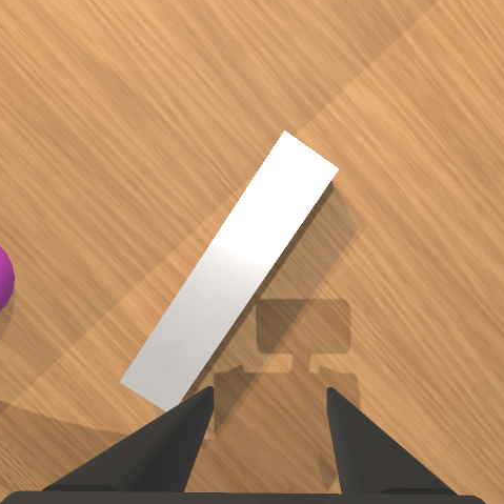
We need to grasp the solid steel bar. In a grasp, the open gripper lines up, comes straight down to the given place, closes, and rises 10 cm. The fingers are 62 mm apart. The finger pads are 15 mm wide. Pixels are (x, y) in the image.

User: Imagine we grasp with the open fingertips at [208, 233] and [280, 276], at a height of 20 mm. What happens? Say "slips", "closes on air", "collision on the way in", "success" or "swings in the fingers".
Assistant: swings in the fingers
